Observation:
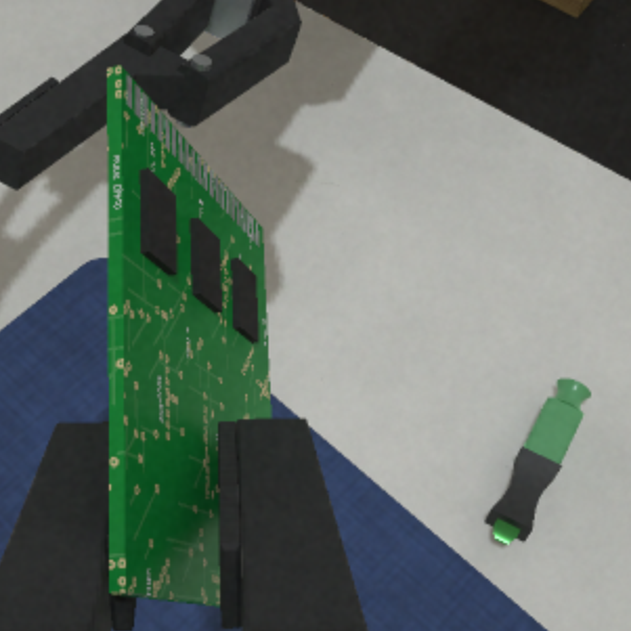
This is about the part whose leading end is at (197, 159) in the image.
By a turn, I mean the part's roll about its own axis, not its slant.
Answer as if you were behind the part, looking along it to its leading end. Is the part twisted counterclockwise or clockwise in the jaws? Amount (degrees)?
counterclockwise, 20°
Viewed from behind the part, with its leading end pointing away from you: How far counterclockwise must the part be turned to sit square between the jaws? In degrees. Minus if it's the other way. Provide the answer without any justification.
-20
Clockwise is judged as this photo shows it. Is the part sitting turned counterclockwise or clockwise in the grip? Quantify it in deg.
counterclockwise, 20°
